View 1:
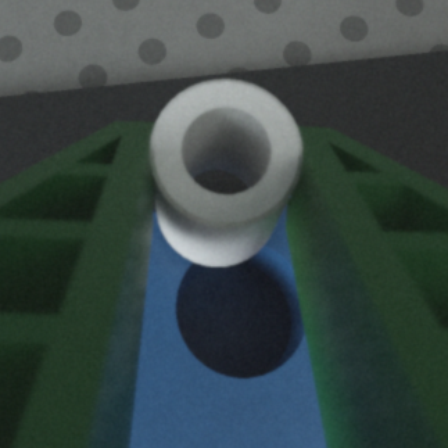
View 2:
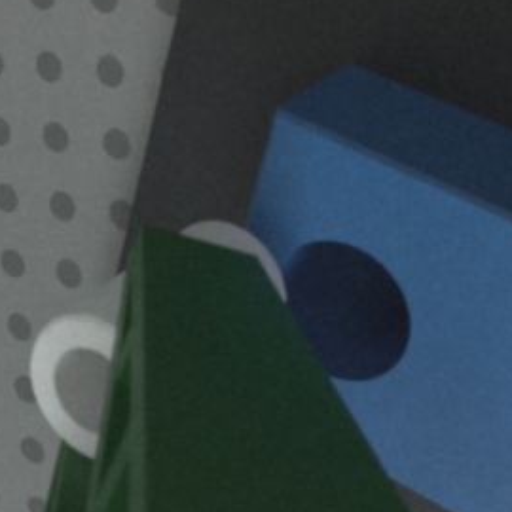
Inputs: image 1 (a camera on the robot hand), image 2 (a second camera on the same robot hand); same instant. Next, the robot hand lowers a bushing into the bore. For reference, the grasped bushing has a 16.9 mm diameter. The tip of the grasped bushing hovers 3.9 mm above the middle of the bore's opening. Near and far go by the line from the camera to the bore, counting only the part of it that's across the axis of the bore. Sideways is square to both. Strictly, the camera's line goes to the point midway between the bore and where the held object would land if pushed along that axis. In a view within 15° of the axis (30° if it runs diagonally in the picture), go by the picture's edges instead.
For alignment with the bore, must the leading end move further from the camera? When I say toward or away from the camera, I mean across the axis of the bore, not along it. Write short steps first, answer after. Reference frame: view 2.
Leading end at (224, 285), bore at (339, 311)
Gap along the axis ≈ 3.9 mm
Pushed straight in, it lands at (238, 273)
Its miss has a component of 51.2 px further from the camera
Scale that way ≈ 6.54 px/mm
Offset = 51.2 / 6.54 = 7.8 mm
=> No
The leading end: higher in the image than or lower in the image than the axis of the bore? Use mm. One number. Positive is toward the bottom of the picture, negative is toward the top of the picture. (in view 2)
-11.5
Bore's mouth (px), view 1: (241, 308)
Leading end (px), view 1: (217, 204)
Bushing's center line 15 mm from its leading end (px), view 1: (221, 179)
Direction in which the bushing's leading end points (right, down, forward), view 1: [0.01, 0.37, 0.93]
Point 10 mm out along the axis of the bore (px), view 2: (304, 346)
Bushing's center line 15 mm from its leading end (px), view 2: (161, 335)
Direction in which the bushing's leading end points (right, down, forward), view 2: [0.52, -0.23, 0.82]
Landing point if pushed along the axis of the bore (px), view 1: (216, 210)
